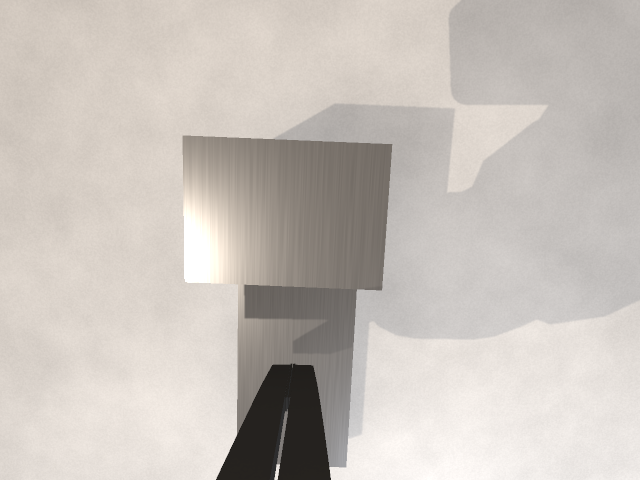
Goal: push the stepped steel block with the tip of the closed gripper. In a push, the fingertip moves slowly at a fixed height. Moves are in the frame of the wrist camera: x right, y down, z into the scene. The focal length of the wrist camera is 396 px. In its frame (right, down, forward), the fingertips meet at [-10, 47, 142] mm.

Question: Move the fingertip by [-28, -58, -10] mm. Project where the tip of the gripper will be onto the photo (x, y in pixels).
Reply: [206, 205]

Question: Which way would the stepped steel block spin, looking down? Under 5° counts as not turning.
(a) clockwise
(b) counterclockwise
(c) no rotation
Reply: a

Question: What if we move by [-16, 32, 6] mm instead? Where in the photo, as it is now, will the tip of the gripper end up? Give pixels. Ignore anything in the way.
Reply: [251, 448]

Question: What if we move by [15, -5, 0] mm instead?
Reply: [334, 355]

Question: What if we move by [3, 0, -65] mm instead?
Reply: [285, 478]

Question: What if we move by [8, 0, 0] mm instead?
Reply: [313, 369]

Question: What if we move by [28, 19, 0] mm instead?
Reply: [370, 423]
